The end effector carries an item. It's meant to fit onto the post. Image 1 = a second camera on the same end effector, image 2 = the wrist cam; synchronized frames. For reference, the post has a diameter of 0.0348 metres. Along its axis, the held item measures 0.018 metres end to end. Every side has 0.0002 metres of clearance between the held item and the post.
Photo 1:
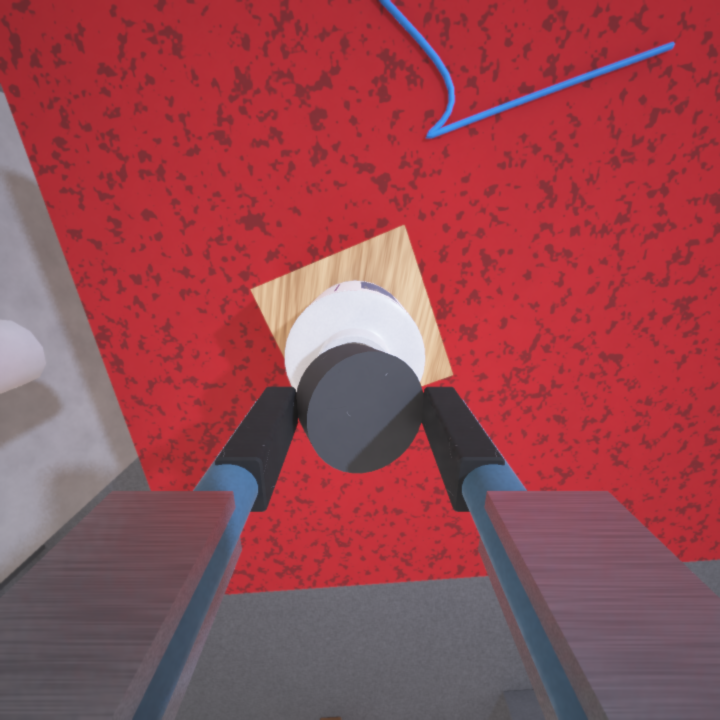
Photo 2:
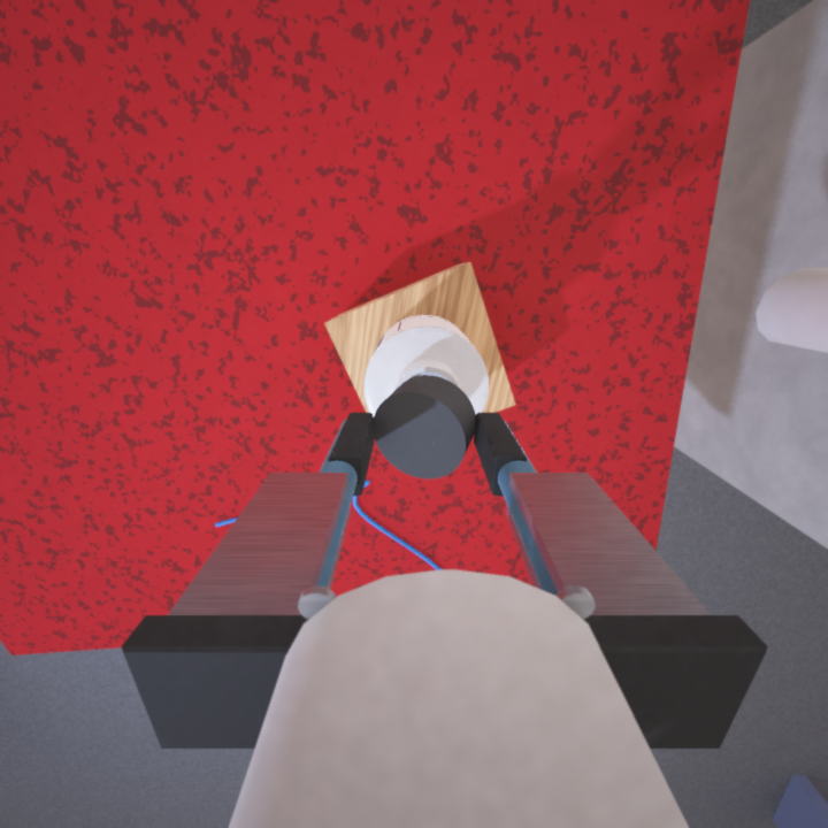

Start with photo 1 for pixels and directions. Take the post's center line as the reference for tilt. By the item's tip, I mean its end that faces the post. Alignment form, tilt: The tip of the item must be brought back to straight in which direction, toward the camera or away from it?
The tip must be brought back 8.7° toward the camera.

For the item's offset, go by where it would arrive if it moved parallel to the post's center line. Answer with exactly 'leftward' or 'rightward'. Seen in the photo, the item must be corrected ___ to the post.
rightward

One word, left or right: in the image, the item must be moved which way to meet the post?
right

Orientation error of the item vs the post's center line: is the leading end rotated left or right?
Left

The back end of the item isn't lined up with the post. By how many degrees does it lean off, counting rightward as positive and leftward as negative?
+20.9°
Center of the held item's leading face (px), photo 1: (349, 397)
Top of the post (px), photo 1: (354, 373)
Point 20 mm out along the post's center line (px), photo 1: (353, 392)
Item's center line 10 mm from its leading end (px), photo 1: (359, 405)
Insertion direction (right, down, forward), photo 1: [0.00, -0.31, 0.95]
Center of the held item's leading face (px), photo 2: (432, 417)
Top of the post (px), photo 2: (427, 399)
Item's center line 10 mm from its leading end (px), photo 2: (424, 428)
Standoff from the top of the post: 23.9 mm
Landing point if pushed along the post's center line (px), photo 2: (429, 399)
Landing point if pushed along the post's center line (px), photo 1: (351, 373)

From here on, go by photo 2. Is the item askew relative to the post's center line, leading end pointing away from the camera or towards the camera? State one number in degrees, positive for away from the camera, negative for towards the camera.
-4.6

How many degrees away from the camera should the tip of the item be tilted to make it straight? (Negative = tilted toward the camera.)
4.6°
